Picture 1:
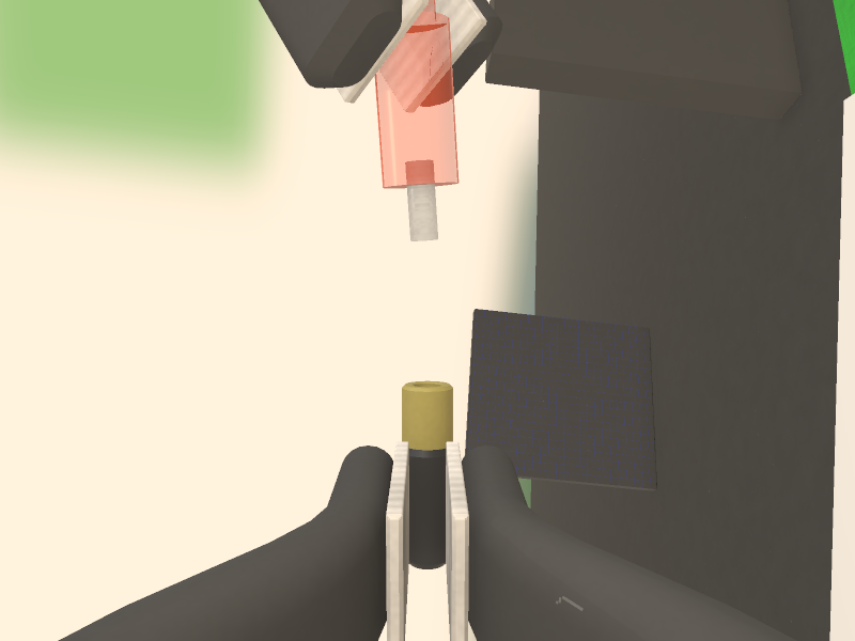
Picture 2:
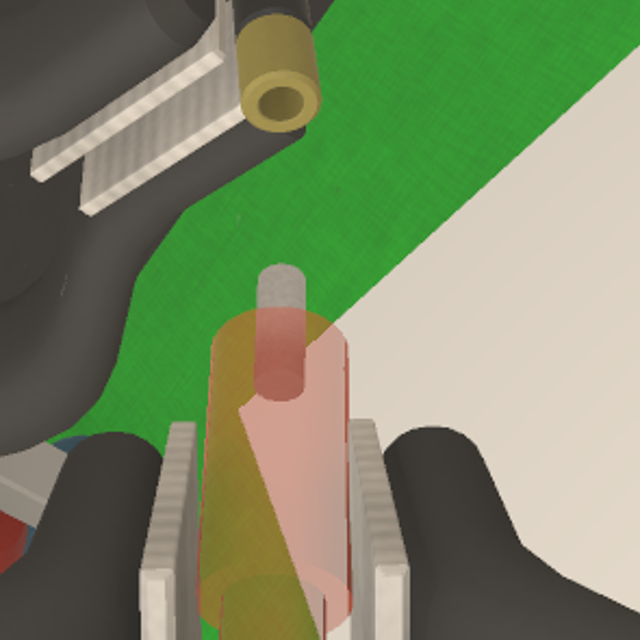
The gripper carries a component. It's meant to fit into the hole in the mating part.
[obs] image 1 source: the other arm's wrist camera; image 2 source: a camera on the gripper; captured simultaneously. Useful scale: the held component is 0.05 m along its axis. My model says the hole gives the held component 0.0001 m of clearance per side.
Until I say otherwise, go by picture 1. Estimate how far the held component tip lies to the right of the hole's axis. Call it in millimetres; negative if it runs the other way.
0

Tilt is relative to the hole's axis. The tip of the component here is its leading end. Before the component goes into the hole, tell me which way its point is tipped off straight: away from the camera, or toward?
Away

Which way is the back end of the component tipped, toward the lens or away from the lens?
Toward the lens

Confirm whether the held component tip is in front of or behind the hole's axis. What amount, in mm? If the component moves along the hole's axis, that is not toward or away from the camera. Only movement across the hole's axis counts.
1 mm in front

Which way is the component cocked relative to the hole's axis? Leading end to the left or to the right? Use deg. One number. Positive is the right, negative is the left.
4

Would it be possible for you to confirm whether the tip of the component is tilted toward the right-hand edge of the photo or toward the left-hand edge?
It is tilted toward the right-hand edge.
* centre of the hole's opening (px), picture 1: (427, 384)
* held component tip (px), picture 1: (424, 240)
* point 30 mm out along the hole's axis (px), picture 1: (427, 153)
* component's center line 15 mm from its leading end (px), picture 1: (416, 120)
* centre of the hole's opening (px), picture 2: (281, 105)
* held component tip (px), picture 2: (281, 279)
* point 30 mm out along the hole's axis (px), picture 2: (313, 393)
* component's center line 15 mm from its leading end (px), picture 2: (277, 445)
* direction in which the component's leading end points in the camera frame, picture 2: [0.02, -0.69, 0.72]
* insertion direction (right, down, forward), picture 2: [-0.08, -0.69, 0.72]
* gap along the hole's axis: 19 mm
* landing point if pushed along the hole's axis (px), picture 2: (265, 111)
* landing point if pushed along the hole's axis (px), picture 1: (424, 386)

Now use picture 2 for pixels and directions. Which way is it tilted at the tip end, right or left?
right

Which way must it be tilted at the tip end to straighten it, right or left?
left
